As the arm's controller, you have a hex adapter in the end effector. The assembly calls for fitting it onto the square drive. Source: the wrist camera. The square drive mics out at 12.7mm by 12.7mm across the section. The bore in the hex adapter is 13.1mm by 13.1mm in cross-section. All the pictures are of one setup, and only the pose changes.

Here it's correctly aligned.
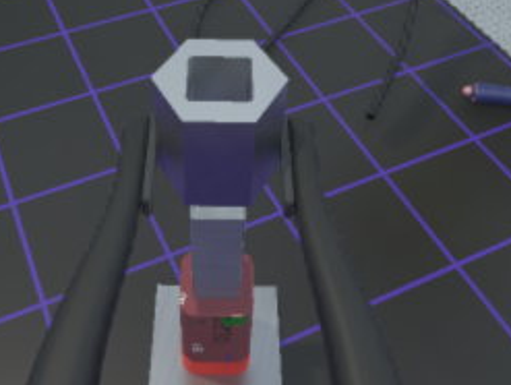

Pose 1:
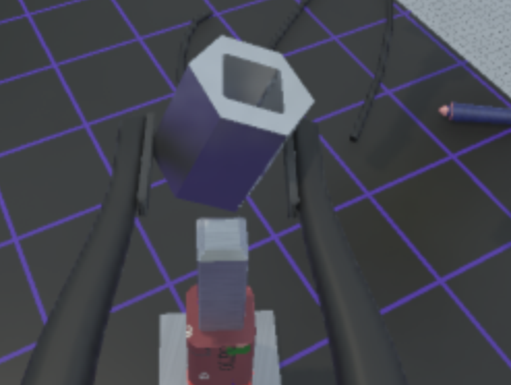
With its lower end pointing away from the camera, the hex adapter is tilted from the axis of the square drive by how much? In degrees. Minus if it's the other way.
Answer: 0
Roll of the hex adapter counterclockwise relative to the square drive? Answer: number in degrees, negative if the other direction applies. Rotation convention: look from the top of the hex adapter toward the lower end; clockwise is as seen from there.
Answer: -3
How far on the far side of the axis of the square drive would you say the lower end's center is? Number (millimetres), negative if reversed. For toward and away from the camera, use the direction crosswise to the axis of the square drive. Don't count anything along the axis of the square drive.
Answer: -0.2

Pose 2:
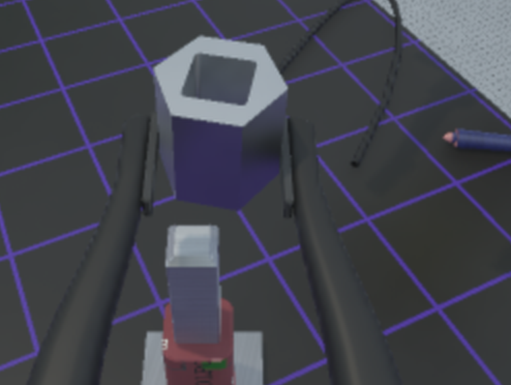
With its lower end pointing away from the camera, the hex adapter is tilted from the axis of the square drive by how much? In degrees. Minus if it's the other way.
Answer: +4
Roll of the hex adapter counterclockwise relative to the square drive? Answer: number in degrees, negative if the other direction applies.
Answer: -11
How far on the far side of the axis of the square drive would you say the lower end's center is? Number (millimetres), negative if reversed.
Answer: -0.9
